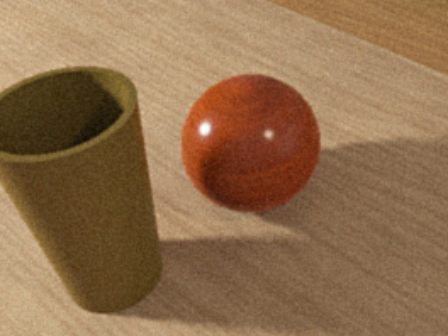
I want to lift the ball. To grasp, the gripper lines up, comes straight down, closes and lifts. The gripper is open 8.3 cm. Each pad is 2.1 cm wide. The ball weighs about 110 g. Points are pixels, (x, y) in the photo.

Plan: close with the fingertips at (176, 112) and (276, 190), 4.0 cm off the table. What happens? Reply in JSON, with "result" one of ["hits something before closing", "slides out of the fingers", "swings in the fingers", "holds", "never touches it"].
{"result": "holds"}
